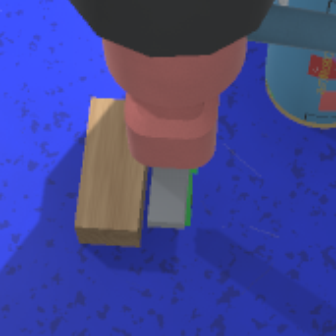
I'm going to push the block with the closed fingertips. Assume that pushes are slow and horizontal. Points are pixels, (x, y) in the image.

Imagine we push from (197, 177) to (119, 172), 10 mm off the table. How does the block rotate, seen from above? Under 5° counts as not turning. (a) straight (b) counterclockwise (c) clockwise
a
